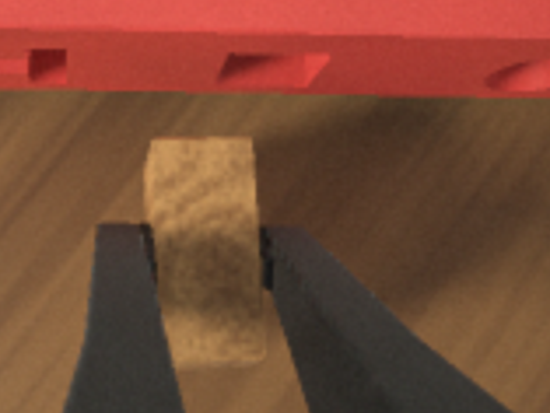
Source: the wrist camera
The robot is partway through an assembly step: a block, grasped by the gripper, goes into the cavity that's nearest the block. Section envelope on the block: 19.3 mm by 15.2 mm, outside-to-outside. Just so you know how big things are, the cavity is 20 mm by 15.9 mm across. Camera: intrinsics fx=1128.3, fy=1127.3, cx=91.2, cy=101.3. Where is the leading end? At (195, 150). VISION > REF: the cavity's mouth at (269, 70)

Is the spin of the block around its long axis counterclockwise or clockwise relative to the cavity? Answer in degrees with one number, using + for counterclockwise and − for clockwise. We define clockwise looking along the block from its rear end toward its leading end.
0

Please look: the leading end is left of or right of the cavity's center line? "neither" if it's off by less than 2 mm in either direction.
Left

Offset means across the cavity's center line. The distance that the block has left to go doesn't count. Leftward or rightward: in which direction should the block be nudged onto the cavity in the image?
Rightward

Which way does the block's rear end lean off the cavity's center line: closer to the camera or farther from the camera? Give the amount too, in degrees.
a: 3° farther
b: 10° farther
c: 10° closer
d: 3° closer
d

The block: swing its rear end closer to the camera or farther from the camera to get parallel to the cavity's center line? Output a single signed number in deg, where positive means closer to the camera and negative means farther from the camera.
-3

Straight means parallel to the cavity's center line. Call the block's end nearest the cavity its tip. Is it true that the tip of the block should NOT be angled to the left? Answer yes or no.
yes

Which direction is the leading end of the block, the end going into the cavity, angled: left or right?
left

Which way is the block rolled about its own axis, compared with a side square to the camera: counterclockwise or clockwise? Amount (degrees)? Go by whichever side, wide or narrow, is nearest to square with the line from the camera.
7° clockwise

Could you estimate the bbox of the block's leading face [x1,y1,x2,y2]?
[147, 135, 247, 164]

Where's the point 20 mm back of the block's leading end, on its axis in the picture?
(201, 276)

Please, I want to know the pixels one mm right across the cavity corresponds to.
6.3

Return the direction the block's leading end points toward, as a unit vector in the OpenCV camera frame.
[-0.02, -0.96, 0.28]

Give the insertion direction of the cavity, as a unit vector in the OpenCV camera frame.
[0.01, -0.97, 0.23]

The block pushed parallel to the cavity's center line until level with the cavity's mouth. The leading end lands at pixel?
(194, 71)

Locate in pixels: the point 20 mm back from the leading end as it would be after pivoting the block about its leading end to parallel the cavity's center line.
(196, 277)
